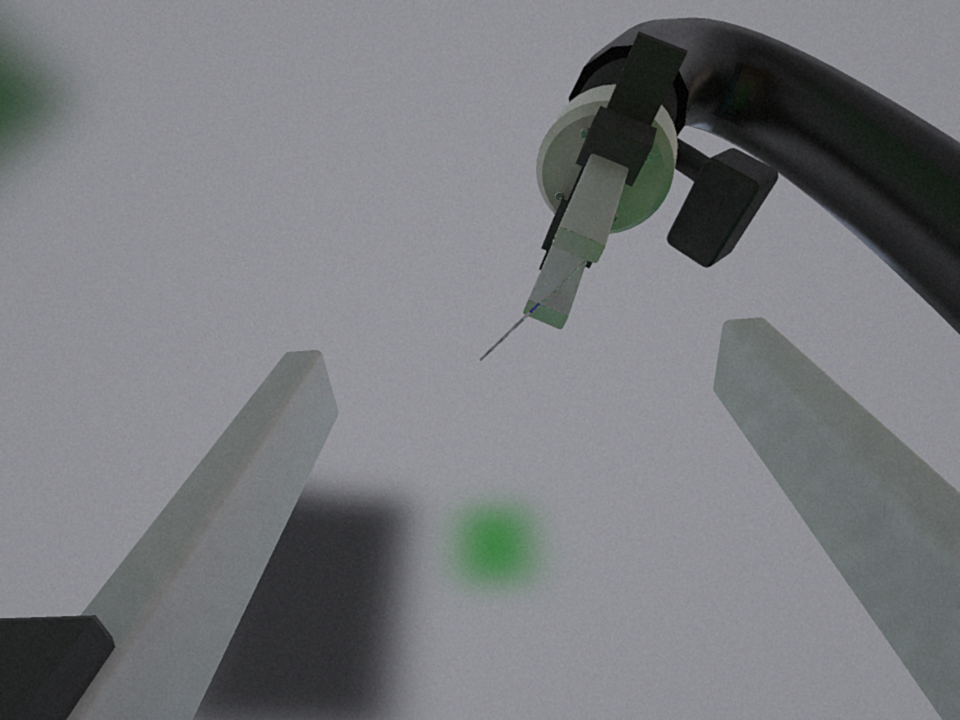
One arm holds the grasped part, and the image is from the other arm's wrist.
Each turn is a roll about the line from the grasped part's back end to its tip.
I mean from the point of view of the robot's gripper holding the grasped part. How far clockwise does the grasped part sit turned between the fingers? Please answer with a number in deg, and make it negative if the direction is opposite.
-17

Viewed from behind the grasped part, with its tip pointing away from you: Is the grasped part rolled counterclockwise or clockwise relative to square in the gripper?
counterclockwise

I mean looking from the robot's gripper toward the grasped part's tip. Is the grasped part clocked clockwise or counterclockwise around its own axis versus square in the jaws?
counterclockwise
